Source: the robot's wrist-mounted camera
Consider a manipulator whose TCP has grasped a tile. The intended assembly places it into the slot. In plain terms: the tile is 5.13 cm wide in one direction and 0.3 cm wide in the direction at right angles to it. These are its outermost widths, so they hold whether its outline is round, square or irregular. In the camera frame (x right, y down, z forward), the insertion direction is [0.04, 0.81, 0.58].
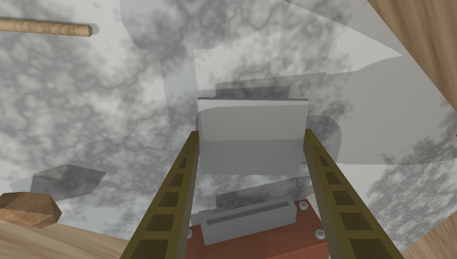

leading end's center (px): [249, 173]
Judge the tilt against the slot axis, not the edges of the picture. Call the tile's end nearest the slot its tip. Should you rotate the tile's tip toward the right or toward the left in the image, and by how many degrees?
Toward the right, 2°
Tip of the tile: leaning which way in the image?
Left
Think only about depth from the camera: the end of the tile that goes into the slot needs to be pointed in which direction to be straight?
Away from the camera
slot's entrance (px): [248, 212]
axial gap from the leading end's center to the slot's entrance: 37 mm
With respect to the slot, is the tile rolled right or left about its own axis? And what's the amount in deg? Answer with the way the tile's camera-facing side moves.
16° left
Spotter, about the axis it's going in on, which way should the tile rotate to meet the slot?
Counterclockwise
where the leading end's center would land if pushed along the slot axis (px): [249, 219]
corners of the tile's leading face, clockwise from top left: [201, 170], [297, 172], [298, 175], [200, 174]
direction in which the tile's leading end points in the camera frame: [0.00, 0.88, 0.47]
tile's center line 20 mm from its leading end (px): [251, 140]
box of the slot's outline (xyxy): [206, 201, 289, 225]
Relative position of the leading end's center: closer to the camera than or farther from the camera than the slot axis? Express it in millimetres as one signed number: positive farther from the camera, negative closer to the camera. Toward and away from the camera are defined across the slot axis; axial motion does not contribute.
-5
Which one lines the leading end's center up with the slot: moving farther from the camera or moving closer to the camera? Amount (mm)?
5 mm farther
